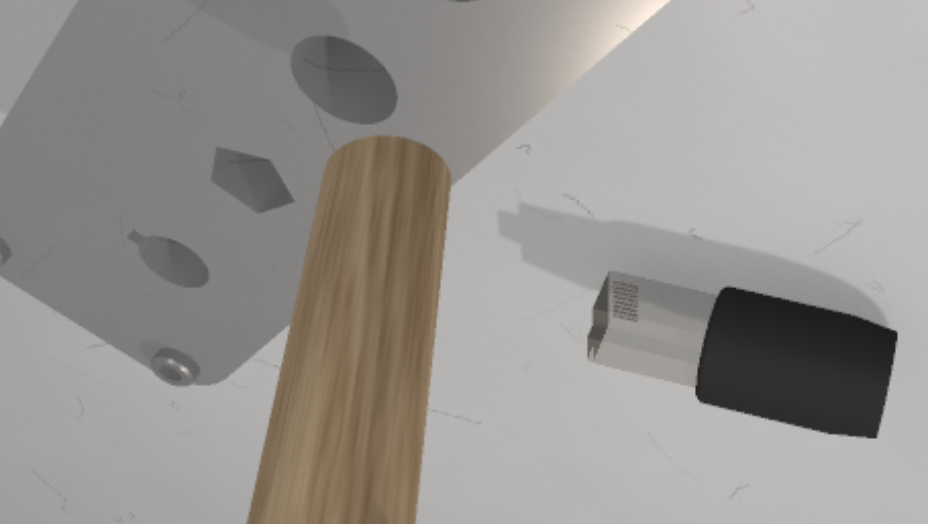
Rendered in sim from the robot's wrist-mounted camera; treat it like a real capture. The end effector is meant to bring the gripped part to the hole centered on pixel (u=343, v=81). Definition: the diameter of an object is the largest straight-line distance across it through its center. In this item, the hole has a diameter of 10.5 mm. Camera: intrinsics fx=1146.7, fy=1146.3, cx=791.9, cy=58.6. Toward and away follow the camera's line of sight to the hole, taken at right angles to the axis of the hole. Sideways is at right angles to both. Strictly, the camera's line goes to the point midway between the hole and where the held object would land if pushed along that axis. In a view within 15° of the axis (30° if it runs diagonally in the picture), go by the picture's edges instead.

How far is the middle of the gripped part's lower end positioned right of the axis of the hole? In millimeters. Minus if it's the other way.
8.1

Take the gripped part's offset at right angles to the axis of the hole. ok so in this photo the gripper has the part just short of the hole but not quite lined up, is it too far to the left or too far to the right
too far to the right

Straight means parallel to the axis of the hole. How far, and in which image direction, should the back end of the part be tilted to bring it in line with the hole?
18° to the left

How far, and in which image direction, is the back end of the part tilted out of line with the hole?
18° to the right

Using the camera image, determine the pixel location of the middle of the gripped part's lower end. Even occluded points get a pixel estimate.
[388, 178]

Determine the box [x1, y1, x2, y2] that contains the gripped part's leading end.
[324, 135, 450, 218]

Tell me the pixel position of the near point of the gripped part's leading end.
[414, 140]

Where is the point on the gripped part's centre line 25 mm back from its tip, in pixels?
[345, 448]

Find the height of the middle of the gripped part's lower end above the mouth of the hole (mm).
11.0 mm

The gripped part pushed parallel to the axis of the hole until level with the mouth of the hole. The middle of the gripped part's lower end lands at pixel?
[446, 96]

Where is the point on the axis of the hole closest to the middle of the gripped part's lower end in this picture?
[278, 160]
